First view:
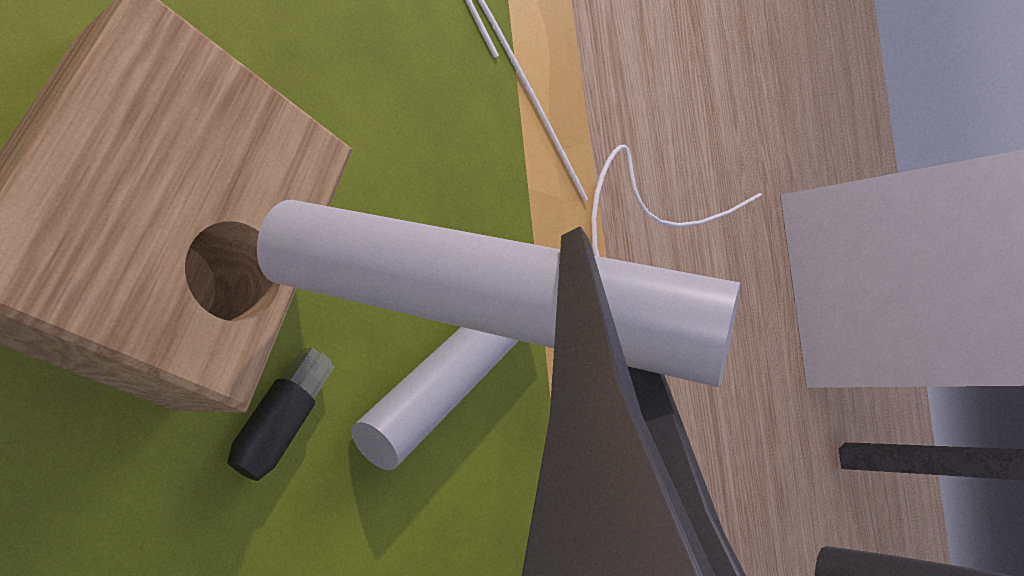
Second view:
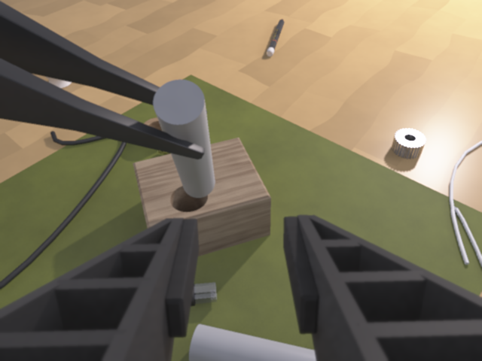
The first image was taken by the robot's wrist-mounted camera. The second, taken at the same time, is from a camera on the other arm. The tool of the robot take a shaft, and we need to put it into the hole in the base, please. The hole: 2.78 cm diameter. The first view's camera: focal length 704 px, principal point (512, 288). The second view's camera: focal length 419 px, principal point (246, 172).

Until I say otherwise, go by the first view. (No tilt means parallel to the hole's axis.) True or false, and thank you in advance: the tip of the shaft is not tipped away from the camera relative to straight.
True

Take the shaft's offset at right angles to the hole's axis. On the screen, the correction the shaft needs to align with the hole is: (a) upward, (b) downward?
(b) downward

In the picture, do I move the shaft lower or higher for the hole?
Move it lower in the picture.

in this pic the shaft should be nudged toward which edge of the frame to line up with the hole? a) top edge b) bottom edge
b

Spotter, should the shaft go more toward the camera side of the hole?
Yes

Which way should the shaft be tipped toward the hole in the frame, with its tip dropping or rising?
dropping

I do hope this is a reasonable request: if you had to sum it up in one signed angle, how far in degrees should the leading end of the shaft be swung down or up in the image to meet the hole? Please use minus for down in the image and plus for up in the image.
-21°
